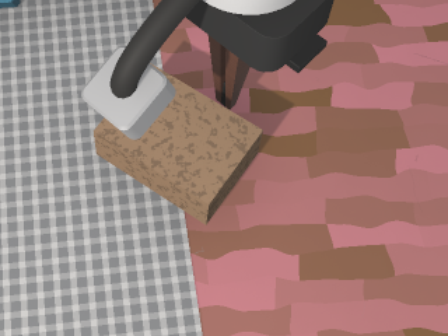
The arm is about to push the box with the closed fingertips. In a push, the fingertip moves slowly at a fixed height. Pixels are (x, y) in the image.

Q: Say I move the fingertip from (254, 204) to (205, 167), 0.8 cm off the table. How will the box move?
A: It slides along with almost no turn.
